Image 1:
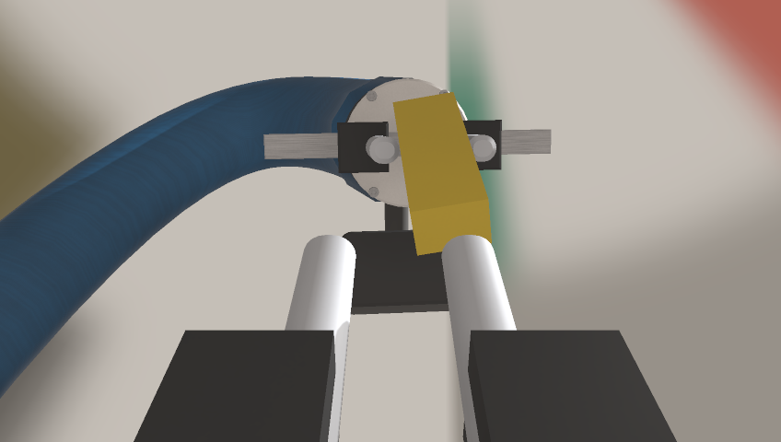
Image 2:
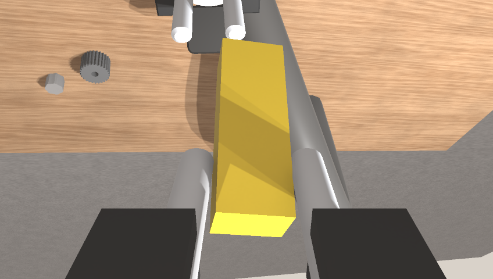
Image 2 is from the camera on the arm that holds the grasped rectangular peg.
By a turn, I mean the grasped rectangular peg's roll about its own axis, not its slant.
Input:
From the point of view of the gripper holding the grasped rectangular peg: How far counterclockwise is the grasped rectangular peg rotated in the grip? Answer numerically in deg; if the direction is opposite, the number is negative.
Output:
-10
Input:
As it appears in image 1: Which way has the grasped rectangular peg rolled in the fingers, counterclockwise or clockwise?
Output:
Counterclockwise
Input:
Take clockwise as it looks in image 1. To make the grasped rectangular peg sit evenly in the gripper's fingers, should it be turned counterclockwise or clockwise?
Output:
Clockwise
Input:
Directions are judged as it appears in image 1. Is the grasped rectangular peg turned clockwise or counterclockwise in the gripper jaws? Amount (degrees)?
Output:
10° counterclockwise
